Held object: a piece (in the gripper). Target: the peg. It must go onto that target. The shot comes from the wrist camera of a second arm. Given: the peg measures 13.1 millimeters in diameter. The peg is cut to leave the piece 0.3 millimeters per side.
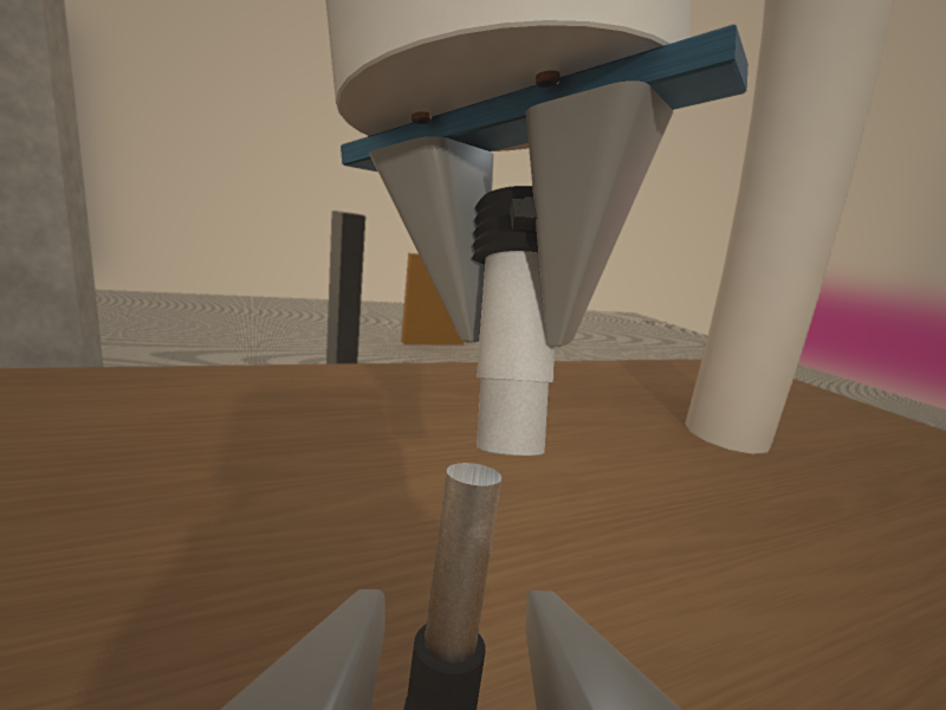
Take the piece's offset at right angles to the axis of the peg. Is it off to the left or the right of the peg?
right
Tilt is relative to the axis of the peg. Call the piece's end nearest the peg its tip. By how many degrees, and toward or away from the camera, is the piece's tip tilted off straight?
11 degrees, toward the camera.
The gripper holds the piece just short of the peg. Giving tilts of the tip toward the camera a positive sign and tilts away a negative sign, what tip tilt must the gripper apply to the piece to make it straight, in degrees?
-11°
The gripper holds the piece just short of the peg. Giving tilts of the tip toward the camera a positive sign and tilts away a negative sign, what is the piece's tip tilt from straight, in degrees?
+11°
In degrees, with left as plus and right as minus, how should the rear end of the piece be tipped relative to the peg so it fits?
-5°
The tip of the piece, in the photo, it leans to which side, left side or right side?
right
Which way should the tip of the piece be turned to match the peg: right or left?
Left
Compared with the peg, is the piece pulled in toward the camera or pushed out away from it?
Pushed out
